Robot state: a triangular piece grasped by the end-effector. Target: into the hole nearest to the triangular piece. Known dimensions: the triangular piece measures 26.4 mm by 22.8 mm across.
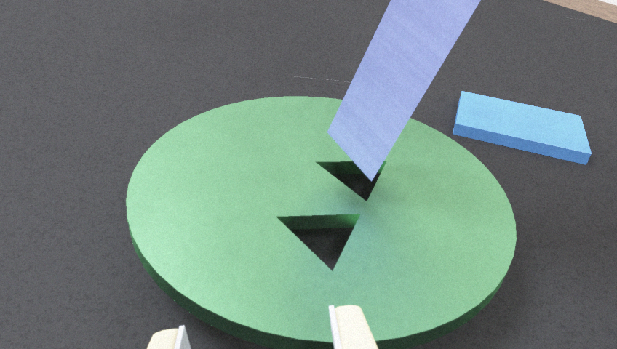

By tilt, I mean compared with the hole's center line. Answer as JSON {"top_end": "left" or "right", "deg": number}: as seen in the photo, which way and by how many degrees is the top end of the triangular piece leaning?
{"top_end": "right", "deg": 16}

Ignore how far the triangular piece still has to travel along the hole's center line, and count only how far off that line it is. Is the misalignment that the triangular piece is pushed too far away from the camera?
No

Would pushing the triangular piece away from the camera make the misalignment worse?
No

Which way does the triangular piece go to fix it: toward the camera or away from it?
Away from the camera, 1.1 mm.

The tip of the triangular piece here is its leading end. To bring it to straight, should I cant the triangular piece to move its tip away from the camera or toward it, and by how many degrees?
Tip toward the camera, 2°

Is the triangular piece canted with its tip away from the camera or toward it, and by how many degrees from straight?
Tip away from the camera, 2°

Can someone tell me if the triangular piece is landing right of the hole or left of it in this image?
It's landing right of it.

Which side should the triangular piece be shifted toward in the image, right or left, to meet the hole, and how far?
Left, 1.0 mm
